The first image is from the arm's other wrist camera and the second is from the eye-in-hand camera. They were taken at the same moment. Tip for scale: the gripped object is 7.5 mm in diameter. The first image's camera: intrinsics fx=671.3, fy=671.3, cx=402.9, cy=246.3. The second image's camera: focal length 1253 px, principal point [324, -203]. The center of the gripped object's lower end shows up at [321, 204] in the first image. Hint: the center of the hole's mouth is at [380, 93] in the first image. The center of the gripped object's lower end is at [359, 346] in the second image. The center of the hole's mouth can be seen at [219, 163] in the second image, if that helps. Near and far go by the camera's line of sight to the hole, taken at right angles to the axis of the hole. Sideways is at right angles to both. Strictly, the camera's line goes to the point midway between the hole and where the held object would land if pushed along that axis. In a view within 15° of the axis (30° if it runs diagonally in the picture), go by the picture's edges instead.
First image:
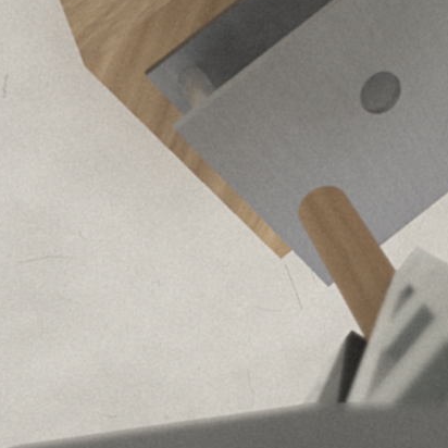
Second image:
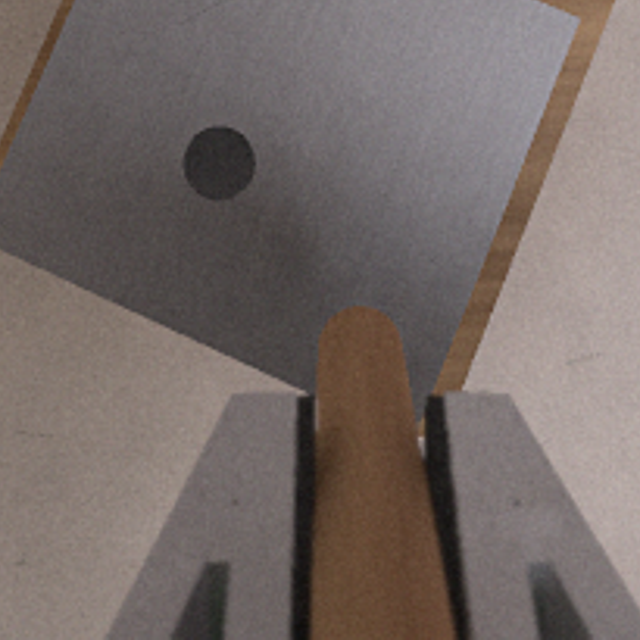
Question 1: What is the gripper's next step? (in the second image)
Tilt the gripped object's rear end 3.0° to the left, pivoting on its leading end. Move the gripped object 15.6 mm to the left and 12.7 mm toward the top of the picture. Then slide it straight in.
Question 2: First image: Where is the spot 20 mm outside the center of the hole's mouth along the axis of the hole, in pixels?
[439, 146]
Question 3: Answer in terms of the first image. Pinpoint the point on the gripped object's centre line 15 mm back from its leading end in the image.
[360, 268]
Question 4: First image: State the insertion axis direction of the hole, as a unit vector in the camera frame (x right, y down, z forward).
[-0.47, -0.56, 0.68]
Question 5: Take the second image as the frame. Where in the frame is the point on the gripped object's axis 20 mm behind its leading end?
[366, 436]
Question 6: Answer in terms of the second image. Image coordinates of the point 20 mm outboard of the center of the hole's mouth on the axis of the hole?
[189, 198]
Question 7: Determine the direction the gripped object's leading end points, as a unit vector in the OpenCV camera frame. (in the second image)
[0.00, 0.10, 0.99]
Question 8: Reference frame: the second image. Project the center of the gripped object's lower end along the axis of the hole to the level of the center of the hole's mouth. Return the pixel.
[364, 288]
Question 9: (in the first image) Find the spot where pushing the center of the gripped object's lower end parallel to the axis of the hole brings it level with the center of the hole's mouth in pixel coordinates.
[274, 141]
